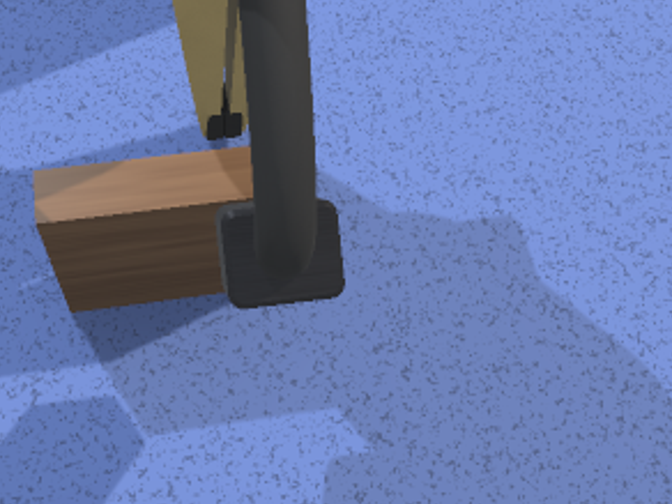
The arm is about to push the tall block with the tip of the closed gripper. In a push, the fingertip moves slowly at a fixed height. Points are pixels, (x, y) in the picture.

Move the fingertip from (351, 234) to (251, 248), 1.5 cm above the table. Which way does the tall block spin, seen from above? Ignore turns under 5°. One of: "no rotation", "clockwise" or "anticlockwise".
no rotation
